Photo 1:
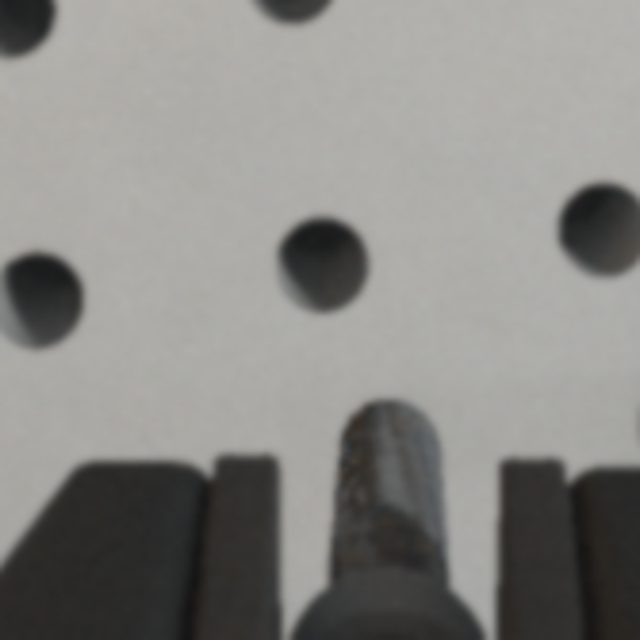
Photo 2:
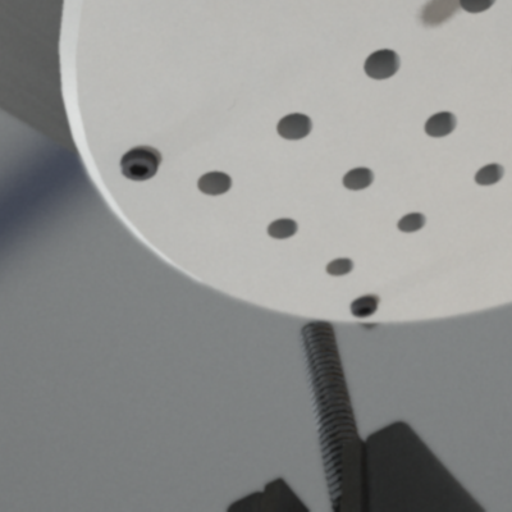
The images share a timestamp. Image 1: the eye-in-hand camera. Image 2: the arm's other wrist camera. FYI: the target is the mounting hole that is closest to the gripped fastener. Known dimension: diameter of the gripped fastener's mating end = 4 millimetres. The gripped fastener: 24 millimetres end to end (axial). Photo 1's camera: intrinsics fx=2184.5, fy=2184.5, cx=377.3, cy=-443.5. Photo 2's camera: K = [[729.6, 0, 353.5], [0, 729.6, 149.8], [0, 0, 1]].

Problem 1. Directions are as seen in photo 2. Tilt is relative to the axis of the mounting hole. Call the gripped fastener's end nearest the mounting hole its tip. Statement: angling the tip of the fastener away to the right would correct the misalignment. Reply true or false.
true

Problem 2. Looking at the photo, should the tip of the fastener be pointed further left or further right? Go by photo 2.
It should be pointed further right.

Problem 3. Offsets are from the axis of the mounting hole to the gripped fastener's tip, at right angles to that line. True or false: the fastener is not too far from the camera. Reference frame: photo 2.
False

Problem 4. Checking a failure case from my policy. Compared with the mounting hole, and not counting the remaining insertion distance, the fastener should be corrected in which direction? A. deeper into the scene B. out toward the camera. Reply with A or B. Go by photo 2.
B

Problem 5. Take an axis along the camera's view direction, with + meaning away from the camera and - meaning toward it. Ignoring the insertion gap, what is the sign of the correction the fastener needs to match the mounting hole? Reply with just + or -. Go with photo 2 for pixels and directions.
-

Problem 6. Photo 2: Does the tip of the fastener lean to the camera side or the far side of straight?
It leans to the far side, by 2.0°.

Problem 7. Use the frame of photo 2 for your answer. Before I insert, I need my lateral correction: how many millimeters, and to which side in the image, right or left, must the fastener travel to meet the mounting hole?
1.9 mm, right

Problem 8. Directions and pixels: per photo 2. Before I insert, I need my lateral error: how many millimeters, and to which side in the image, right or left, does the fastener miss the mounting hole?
1.9 mm, left
